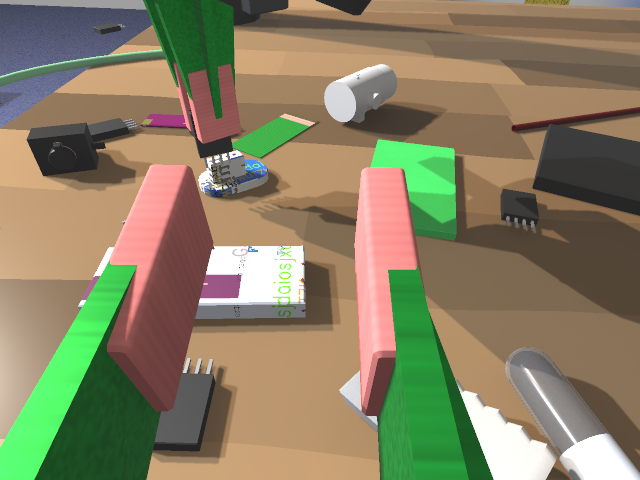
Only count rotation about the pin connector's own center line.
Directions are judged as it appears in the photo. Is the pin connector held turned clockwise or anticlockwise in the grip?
clockwise
